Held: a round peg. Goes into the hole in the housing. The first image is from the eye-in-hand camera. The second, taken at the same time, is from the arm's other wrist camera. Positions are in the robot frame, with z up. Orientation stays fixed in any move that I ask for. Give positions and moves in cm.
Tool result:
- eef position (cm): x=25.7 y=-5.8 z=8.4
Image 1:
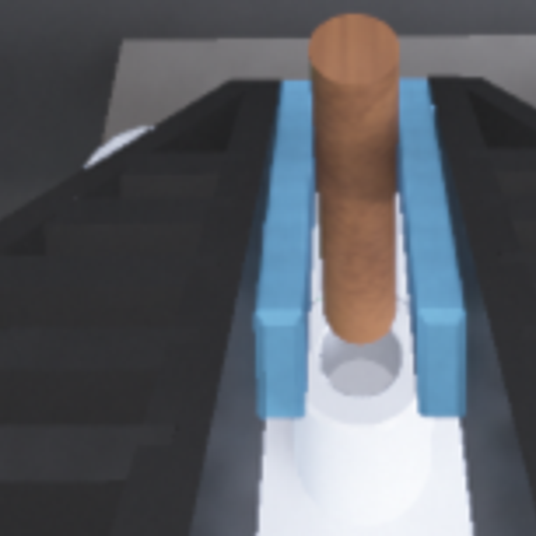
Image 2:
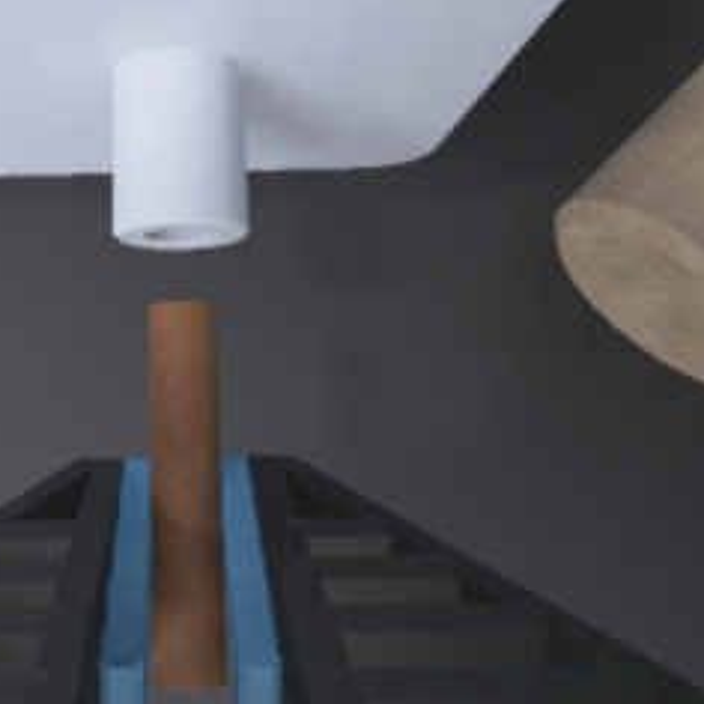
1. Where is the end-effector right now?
x=25.7 y=-5.8 z=8.4
